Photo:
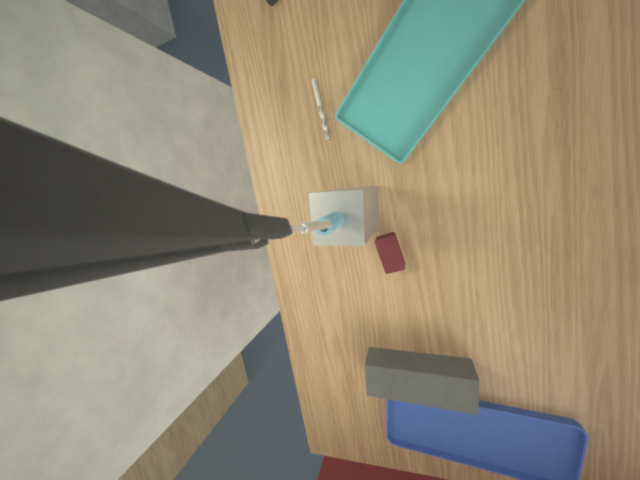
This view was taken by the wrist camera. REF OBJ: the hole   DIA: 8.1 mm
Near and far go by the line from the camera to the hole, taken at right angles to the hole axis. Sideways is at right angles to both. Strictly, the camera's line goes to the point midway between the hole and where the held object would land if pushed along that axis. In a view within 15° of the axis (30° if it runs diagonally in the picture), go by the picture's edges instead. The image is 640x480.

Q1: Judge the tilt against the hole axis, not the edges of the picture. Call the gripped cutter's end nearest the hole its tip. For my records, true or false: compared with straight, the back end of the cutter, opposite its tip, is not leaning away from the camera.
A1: False
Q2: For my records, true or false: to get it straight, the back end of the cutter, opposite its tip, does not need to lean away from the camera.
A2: True
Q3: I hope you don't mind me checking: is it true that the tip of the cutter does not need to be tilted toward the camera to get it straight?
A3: Yes
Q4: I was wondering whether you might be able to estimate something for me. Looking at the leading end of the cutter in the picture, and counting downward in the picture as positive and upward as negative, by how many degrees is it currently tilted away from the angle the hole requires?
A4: +8°
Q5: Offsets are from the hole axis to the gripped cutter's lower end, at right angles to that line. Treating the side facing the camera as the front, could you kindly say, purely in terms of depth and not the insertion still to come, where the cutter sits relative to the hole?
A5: In front of it
